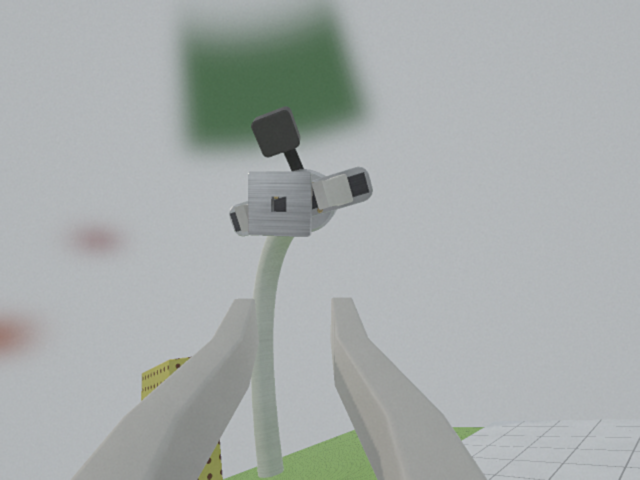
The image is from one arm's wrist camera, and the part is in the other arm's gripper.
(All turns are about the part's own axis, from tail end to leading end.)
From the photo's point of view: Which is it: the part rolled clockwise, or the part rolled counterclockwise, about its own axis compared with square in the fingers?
clockwise
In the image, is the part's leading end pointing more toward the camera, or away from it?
toward
